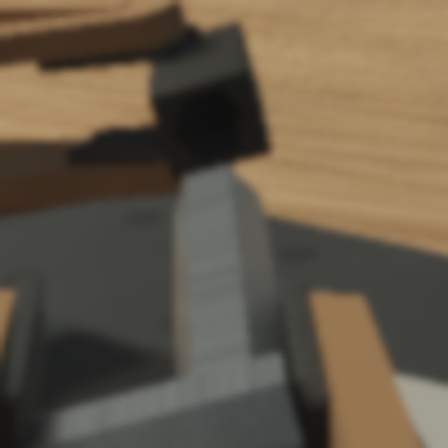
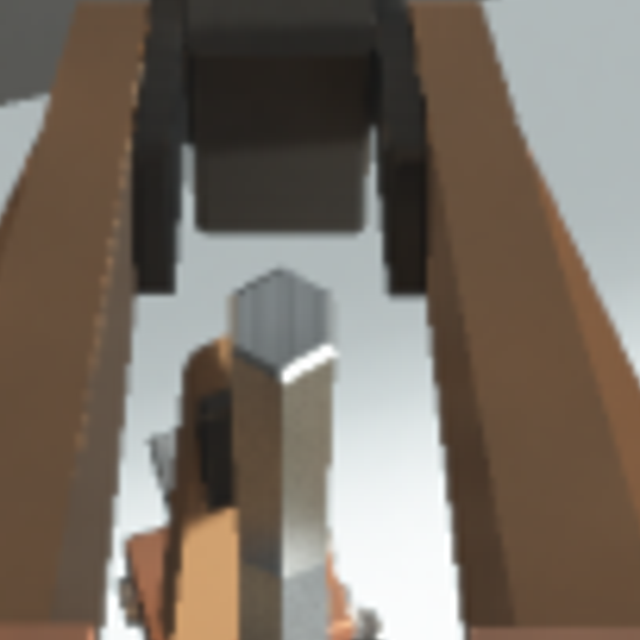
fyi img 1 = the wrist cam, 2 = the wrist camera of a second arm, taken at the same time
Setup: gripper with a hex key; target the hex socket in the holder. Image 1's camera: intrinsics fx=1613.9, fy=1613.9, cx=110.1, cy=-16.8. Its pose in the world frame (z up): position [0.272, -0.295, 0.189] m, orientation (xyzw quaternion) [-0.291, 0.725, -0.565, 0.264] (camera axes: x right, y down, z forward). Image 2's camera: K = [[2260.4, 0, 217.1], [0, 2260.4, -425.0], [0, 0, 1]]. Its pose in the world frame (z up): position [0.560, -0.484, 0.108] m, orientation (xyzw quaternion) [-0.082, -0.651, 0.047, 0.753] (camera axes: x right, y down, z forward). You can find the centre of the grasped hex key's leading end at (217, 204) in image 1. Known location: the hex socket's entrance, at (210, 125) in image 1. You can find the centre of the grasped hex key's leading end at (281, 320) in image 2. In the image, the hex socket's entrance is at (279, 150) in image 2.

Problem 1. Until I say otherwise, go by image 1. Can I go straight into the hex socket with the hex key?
Yes. It's lined up and straight, so slide it straight in.
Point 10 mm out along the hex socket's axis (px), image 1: (212, 152)
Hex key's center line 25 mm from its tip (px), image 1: (225, 302)
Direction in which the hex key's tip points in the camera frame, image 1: [0.03, -0.23, 0.97]
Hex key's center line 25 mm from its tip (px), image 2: (282, 444)
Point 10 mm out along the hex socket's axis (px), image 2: (280, 217)
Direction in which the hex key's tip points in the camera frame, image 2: [-0.02, -0.68, -0.73]
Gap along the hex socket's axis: 0.028 m
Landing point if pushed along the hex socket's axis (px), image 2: (281, 150)
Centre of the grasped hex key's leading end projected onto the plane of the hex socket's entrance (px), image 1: (210, 125)

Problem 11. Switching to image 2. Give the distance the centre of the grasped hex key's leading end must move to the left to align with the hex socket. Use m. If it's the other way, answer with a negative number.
0.000

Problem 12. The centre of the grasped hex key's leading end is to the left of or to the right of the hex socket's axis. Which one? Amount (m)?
0.000 m
